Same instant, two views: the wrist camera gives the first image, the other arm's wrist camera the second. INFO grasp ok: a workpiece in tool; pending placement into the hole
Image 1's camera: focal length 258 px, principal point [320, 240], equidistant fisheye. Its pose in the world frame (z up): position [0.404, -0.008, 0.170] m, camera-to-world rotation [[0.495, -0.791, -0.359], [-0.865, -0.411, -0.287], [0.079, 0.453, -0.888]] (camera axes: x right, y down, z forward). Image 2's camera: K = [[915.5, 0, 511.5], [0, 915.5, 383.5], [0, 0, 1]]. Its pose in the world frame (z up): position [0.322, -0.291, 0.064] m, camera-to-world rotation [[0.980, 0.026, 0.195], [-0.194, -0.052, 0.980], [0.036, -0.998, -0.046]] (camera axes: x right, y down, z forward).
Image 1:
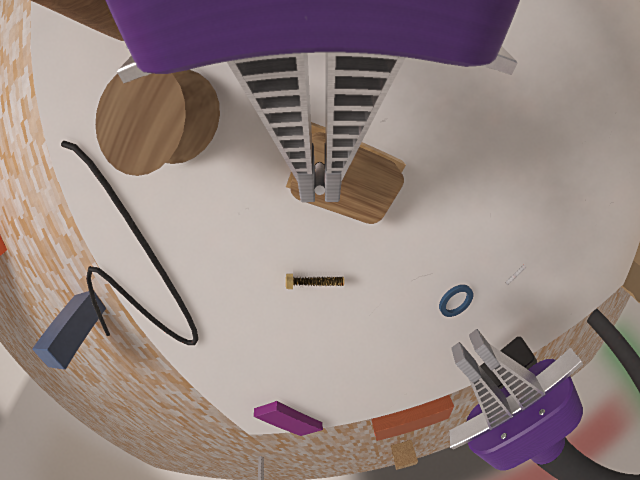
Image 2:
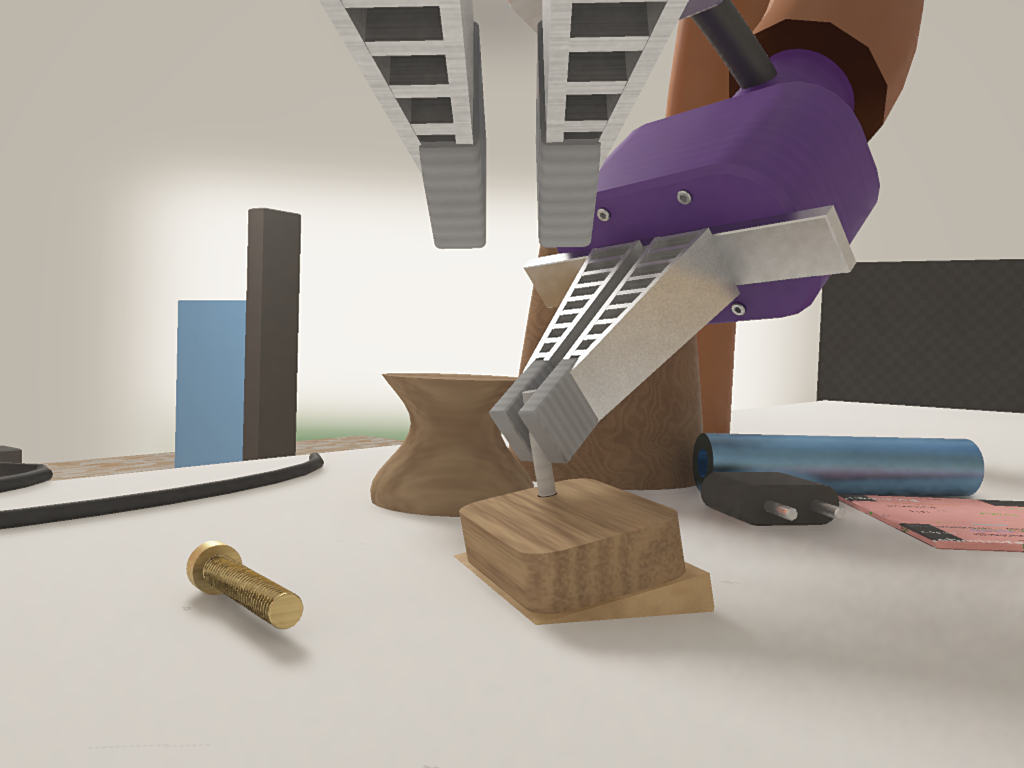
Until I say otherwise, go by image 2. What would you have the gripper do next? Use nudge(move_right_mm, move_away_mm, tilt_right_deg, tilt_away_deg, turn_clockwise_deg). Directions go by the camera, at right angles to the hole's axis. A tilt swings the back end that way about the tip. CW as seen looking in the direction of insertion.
nudge(0.0, 0.1, 0, 0, 0)
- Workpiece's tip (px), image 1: [319, 166]
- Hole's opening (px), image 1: [319, 166]
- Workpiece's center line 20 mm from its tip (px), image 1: [319, 181]
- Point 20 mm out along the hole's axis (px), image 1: [319, 180]
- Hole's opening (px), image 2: [547, 494]
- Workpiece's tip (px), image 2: [547, 493]
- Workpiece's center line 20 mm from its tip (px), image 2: [536, 427]
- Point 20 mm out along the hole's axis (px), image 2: [536, 427]
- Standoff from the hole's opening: 0.2 mm
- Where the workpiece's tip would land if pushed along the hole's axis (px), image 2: [547, 494]
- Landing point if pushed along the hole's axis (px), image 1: [319, 166]
